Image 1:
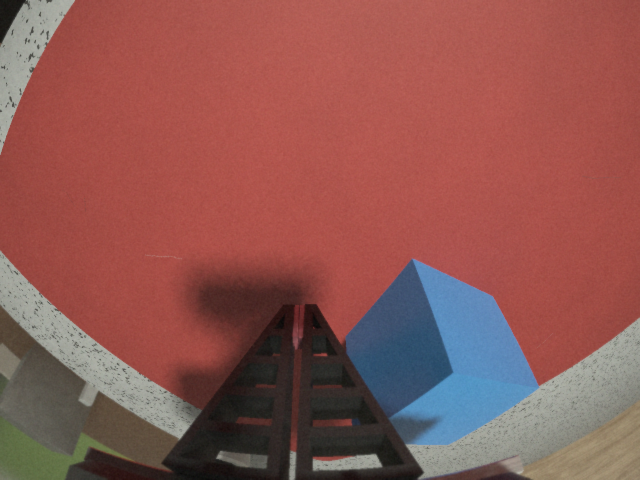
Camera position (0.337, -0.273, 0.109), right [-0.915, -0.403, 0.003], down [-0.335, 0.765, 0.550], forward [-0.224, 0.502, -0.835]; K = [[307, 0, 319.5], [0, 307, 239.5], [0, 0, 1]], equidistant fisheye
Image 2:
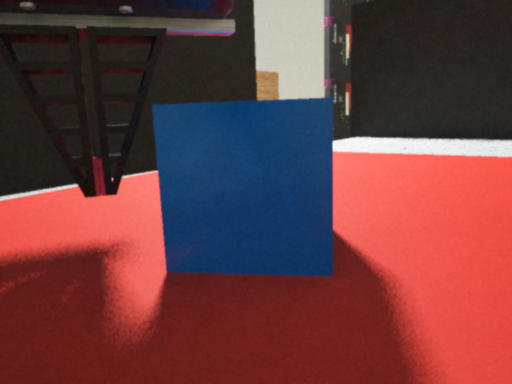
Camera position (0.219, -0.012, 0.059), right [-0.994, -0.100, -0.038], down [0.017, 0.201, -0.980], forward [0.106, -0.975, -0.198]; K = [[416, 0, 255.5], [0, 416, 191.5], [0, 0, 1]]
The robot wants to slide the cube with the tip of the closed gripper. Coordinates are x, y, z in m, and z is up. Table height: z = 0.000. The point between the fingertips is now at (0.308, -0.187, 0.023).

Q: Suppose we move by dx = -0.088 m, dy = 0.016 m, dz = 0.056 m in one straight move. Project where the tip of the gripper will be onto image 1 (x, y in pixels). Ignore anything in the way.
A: (467, 463)

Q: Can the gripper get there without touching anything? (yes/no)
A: no

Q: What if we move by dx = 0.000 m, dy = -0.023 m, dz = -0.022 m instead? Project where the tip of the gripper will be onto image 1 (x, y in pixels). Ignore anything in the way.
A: (323, 237)
